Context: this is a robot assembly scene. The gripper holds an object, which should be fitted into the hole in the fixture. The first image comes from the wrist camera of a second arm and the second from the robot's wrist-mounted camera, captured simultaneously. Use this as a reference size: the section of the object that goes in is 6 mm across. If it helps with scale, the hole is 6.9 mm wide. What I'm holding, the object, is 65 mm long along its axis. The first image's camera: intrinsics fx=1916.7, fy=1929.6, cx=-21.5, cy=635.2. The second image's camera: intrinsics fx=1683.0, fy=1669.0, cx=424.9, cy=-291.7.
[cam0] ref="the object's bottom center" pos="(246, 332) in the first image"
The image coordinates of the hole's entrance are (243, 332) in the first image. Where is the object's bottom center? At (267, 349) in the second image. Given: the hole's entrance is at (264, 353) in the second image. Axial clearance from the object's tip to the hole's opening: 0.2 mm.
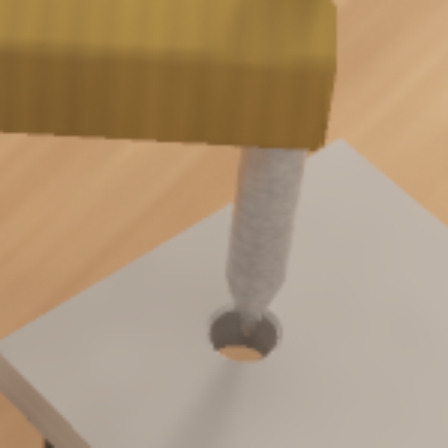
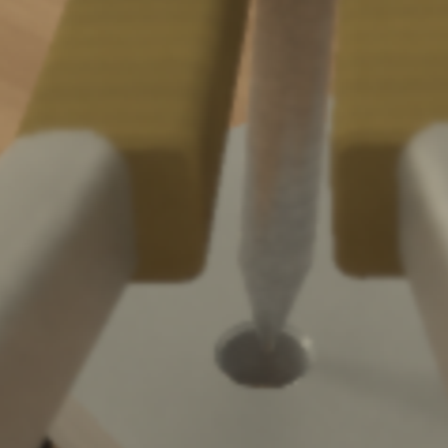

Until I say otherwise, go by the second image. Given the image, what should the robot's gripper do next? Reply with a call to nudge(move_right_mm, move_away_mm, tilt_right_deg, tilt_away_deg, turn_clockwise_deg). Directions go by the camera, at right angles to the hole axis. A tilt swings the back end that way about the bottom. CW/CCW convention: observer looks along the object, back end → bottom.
nudge(-0.2, -0.3, 0, 0, 0)

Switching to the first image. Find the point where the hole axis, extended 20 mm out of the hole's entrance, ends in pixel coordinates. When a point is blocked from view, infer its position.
(264, 189)

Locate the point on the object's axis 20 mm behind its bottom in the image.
(267, 190)

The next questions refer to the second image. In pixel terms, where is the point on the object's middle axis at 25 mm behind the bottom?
(290, 77)

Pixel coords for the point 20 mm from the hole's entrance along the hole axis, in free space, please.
(281, 138)

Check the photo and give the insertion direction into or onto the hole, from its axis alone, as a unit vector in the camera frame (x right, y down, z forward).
[-0.10, 0.94, 0.33]

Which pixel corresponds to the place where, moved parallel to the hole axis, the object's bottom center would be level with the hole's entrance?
(267, 350)

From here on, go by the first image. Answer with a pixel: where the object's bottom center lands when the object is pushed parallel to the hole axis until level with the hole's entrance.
(246, 333)
